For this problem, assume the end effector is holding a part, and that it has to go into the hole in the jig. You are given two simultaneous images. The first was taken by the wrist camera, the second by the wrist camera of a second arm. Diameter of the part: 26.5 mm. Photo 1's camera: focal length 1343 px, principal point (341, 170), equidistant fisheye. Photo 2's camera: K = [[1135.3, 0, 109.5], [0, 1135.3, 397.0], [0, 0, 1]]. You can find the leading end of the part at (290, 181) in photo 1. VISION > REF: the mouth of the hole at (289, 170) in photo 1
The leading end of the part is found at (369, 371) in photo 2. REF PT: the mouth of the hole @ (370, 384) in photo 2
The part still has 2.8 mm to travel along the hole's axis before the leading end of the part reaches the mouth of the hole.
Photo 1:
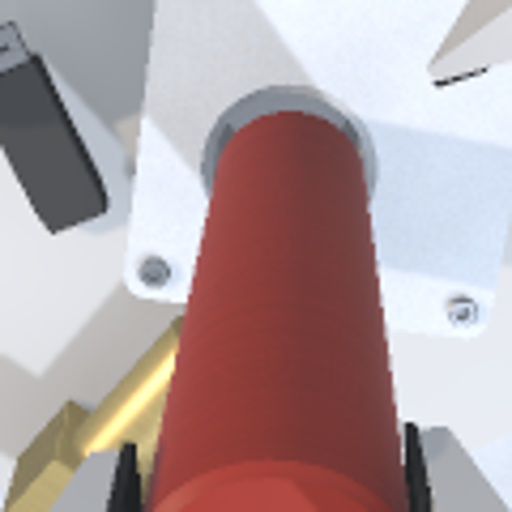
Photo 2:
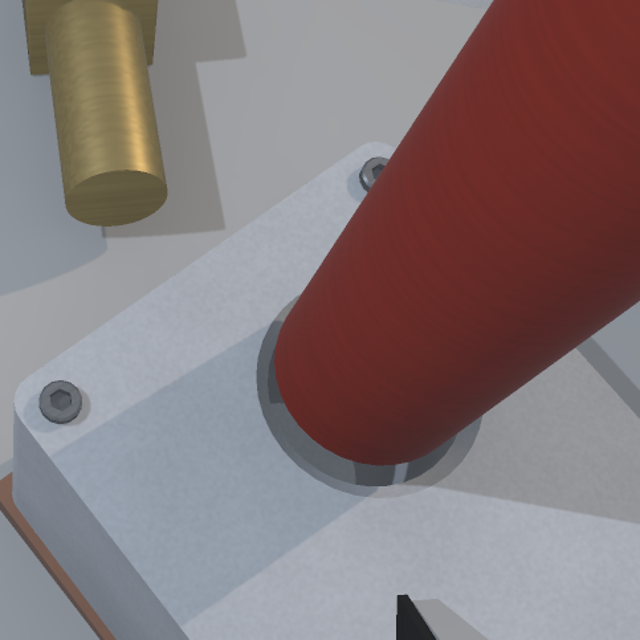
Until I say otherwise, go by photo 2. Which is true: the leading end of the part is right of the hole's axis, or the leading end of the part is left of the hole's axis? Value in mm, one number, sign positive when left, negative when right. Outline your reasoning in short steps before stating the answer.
Leading end at (369, 371), hole at (370, 384)
Gap along the axis ≈ 2.8 mm
Pushed straight in, it lands at (363, 378)
Its miss has a component of 7.1 px left
Scale that way ≈ 7.22 px/mm
Offset = 7.1 / 7.22 = 1.0 mm
Answer: 1.0
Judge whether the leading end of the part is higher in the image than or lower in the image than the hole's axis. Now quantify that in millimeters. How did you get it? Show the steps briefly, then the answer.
Leading end at (369, 371), hole at (370, 384)
Gap along the axis ≈ 2.8 mm
Pushed straight in, it lands at (363, 378)
Its miss has a component of 5.5 px up in the image
Scale that way ≈ 7.02 px/mm
Offset = 5.5 / 7.02 = 0.8 mm
Answer: 0.8 mm higher
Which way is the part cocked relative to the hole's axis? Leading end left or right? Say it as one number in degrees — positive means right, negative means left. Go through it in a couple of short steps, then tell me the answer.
Leading end at (369, 371)
50 mm back along its center line: (543, 189)
If it were straight, that would be at (535, 196)
The difference has a component of 8.6 px right
At about 10.56 px/mm, that's 8.6 / 10.56 = 0.8 mm
Its back end leans asin(0.8 / 50) = 1° that way, so its leading end points left
Answer: -1
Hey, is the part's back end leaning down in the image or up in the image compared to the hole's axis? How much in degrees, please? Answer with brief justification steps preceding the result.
Leading end at (369, 371)
50 mm back along its center line: (543, 189)
If it were straight, that would be at (535, 196)
The difference has a component of 7.7 px up in the image
At about 9.91 px/mm, that's 7.7 / 9.91 = 0.8 mm
Its back end leans asin(0.8 / 50) = 1° that way, so its leading end points down in the image
Answer: 1° up
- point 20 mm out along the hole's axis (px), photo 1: (290, 205)
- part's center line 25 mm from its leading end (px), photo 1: (288, 228)
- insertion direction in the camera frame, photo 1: [-0.05, -0.29, 0.96]
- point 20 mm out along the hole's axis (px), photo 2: (422, 331)
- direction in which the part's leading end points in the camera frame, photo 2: [-0.10, 0.31, 0.94]
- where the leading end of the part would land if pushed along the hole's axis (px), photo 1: (290, 176)
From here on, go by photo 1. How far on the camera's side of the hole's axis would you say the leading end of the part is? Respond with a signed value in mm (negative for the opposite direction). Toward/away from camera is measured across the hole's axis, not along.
-1.3
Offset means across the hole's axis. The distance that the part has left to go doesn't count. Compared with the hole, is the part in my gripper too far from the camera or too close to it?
It's too far from the camera.
